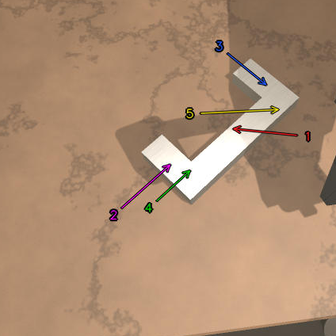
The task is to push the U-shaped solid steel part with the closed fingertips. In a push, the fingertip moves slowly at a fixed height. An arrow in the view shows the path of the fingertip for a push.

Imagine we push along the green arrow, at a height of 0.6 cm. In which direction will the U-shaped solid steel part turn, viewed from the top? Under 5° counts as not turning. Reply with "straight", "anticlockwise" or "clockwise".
straight
